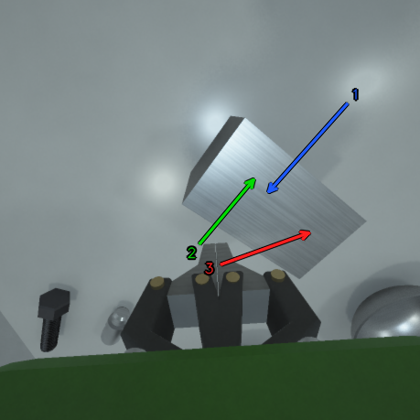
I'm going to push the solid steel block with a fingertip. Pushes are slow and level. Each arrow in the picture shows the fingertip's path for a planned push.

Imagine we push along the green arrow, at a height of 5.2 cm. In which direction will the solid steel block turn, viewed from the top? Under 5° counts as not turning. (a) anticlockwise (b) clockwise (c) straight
b
